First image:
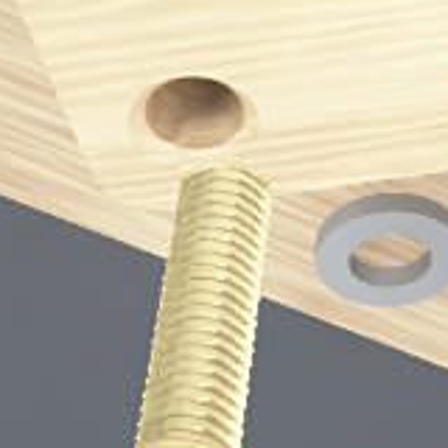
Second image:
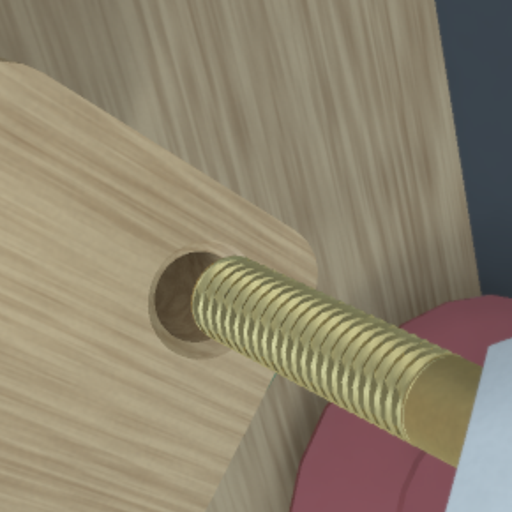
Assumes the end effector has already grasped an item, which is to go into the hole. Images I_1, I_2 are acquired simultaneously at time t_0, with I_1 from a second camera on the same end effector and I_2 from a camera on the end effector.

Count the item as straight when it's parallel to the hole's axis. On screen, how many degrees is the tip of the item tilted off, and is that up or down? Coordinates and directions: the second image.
1.6°, up
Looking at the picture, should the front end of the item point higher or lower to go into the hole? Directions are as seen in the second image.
lower
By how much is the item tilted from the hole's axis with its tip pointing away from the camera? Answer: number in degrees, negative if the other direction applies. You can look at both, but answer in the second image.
-4.3
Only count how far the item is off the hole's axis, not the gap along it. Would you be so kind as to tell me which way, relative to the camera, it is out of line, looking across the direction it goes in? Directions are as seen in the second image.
Toward the camera
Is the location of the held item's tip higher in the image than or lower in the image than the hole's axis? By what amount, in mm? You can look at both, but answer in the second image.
2 mm higher
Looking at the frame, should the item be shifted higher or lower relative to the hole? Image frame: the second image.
Lower
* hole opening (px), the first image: [193, 125]
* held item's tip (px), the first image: [226, 191]
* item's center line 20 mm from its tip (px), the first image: [207, 318]
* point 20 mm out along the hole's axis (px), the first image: [186, 245]
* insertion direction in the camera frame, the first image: [0.05, -0.85, 0.52]
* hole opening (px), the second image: [206, 300]
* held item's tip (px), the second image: [228, 298]
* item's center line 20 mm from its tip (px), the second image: [324, 345]
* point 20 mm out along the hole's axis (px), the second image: [288, 337]
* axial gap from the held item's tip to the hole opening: 11 mm
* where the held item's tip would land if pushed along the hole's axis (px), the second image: [185, 278]
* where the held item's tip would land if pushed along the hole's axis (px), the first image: [228, 127]
